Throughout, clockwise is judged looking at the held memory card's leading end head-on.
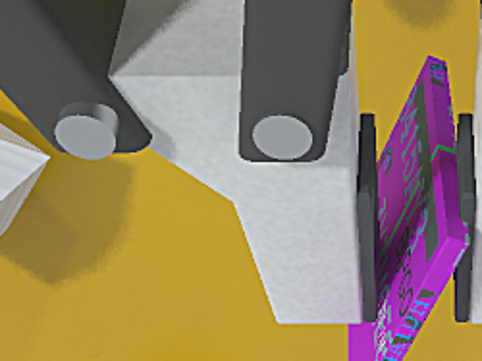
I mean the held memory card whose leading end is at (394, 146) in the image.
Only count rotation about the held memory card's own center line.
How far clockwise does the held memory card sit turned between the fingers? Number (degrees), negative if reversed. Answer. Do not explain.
-23
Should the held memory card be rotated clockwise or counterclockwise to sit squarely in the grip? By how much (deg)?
Clockwise, 23°
